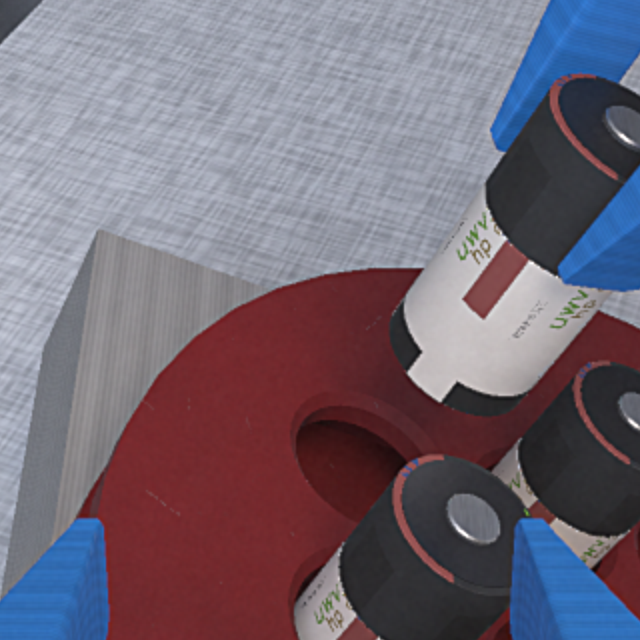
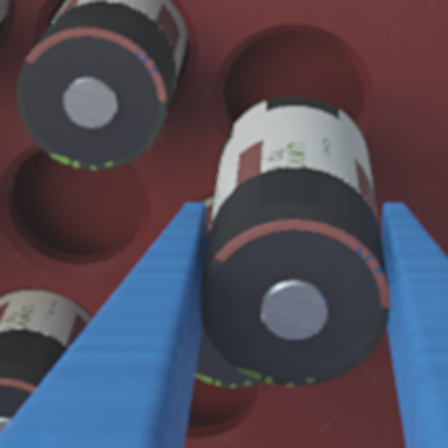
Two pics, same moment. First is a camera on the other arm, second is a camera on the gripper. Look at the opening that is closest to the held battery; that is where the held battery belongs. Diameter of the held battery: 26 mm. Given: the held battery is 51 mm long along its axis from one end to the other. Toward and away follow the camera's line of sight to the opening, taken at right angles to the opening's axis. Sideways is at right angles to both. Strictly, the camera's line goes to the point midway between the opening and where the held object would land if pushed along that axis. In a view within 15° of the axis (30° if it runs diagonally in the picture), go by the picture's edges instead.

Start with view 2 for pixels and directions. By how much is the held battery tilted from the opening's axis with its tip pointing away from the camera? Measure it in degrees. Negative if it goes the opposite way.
0.4
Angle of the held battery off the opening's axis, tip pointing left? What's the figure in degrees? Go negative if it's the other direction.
-0.4
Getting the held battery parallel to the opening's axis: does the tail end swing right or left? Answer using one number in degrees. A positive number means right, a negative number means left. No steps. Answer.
0.4
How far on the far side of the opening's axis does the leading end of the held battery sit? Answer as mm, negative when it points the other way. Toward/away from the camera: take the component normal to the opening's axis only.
1.3
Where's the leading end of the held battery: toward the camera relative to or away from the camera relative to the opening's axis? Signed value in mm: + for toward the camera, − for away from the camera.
-1.3
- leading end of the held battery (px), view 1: (456, 357)
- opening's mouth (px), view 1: (371, 460)
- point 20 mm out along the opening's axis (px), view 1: (425, 389)
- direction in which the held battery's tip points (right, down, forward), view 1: [-0.41, 0.59, 0.70]
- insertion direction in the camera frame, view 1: [-0.41, 0.59, 0.69]
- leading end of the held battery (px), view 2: (294, 164)
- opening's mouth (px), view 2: (293, 102)
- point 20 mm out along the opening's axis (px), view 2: (293, 139)
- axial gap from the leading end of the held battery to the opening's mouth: 28.6 mm
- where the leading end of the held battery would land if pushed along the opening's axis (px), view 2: (293, 108)
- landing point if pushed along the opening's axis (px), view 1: (377, 459)
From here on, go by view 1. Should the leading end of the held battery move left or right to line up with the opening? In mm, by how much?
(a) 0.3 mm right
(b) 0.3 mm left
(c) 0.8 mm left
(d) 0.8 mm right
c
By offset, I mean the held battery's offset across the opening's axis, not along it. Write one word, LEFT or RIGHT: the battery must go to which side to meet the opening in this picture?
LEFT
